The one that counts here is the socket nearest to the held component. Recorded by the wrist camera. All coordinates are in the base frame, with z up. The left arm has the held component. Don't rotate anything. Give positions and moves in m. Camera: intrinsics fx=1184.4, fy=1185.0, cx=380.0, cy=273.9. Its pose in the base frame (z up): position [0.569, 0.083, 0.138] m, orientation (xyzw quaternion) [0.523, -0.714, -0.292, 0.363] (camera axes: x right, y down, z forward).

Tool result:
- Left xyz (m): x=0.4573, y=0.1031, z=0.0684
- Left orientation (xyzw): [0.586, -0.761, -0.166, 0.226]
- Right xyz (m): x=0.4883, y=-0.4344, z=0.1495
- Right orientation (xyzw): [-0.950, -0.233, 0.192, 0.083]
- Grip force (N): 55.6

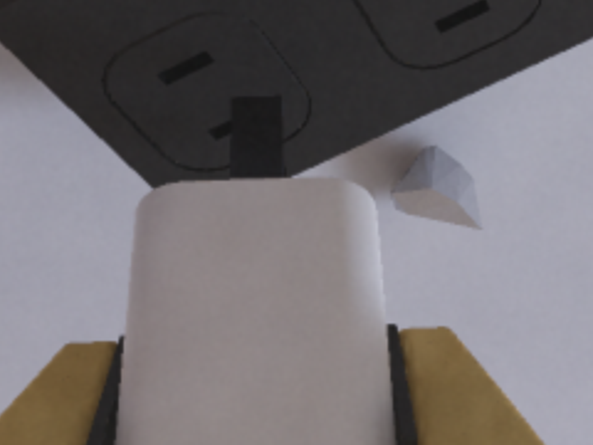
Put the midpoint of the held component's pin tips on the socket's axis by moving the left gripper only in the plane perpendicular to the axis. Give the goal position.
x=0.4600, y=0.1080, z=0.0684
